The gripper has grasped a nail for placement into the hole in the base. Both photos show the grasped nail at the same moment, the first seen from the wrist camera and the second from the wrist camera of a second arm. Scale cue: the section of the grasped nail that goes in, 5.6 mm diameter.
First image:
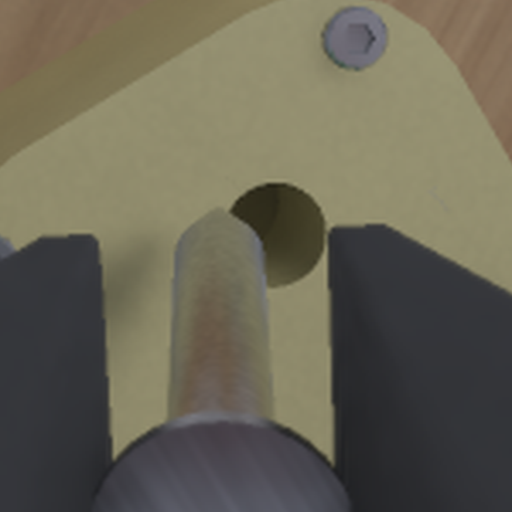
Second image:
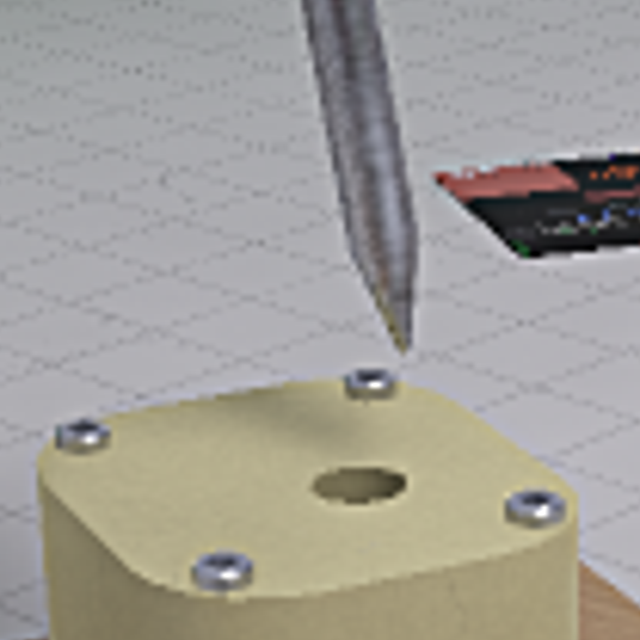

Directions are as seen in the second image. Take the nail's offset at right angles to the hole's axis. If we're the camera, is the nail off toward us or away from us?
away from us
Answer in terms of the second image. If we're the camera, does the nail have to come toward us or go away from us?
toward us
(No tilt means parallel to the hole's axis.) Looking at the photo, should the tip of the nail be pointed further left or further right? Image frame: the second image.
It should be pointed further left.
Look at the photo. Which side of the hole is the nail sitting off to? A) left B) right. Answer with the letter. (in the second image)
B
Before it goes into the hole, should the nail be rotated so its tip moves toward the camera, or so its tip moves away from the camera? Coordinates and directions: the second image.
It should be rotated so its tip moves away from the camera.
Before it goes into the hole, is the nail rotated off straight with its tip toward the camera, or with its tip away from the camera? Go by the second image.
It's rotated with its tip toward the camera.
